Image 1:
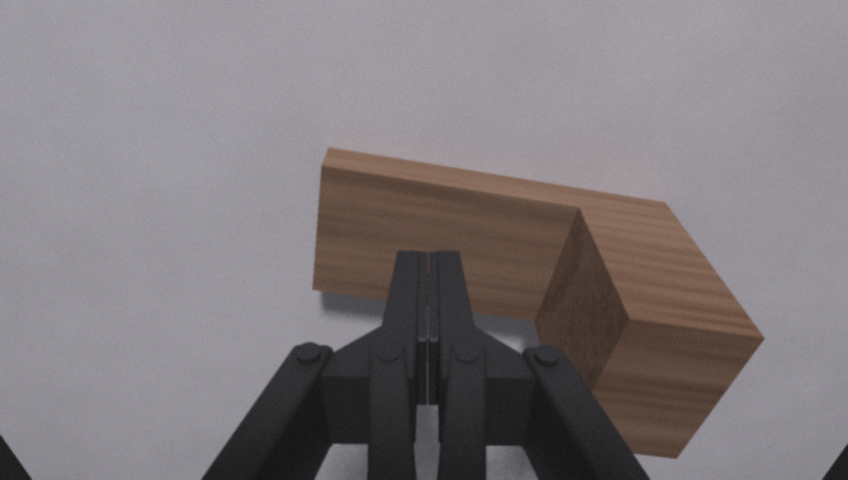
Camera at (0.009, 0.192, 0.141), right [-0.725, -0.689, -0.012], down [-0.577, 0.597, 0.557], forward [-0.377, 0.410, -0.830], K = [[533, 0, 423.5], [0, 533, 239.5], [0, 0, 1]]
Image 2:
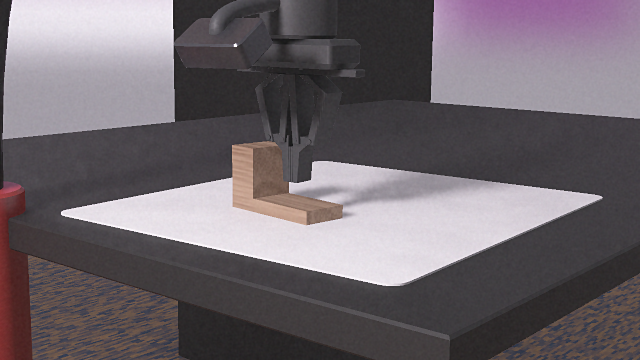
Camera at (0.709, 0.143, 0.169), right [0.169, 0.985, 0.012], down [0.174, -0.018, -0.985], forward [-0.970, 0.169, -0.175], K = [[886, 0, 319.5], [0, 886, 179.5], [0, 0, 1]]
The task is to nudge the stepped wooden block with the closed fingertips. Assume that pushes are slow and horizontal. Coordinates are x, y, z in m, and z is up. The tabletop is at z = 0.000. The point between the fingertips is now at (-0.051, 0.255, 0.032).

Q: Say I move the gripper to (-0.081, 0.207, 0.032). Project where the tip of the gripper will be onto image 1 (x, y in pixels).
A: (651, 240)

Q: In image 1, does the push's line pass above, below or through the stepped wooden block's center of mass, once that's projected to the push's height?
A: Above it

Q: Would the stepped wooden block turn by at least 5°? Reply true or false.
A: true

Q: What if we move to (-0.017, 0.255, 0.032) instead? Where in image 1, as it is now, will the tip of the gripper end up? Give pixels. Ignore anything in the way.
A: (323, 203)

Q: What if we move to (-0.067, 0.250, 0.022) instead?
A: (482, 282)
